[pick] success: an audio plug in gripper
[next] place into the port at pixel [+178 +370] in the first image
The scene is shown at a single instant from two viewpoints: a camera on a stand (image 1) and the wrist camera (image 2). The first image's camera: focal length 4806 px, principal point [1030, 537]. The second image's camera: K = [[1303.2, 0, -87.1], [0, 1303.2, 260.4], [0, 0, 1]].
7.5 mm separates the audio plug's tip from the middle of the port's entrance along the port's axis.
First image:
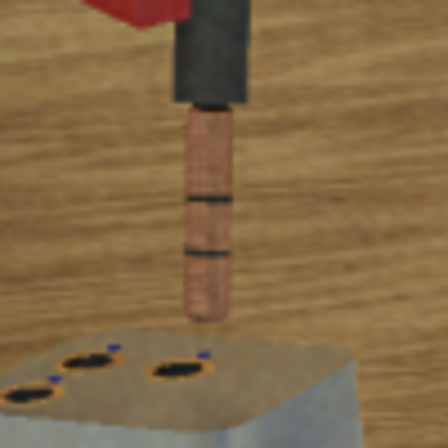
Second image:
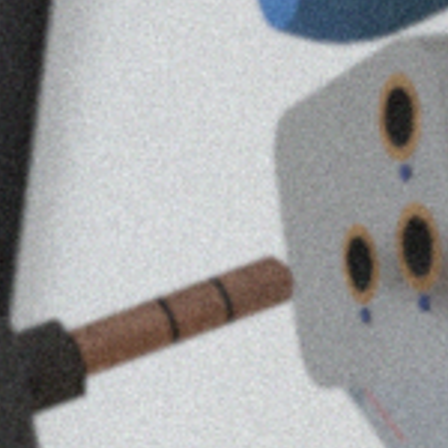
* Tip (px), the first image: [206, 321]
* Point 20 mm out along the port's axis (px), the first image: [162, 232]
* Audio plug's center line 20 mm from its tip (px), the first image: [209, 176]
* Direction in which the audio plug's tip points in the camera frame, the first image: [-0.04, 0.99, 0.10]
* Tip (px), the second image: [285, 276]
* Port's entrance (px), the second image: [360, 263]
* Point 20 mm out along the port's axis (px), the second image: [203, 277]
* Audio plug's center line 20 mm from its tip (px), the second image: [142, 329]
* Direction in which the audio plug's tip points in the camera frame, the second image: [0.93, -0.33, 0.15]
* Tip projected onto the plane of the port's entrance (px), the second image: [341, 271]
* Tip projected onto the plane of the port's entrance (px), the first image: [212, 372]
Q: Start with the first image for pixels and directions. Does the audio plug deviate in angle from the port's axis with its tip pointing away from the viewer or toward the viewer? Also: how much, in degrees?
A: 13 degrees toward
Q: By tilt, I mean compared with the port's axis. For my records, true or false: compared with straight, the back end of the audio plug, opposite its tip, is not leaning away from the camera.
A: False
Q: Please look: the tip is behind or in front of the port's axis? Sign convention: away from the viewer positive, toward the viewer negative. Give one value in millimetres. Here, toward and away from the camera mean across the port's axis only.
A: -2.8
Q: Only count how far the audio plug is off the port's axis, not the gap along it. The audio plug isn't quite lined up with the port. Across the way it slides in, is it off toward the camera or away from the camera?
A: toward
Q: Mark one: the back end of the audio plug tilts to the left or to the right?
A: right
